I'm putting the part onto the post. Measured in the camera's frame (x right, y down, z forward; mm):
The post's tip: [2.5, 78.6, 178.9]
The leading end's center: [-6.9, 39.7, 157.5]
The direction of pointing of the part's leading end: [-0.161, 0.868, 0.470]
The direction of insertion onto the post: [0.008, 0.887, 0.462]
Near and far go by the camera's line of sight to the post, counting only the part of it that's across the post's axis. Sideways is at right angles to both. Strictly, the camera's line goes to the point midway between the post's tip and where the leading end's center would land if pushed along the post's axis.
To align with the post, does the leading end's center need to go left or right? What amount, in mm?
9 mm right
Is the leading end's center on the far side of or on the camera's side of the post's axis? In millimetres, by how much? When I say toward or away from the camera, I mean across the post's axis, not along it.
1 mm to the camera's side
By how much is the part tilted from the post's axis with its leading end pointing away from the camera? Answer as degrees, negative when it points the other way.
1
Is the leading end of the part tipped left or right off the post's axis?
Left
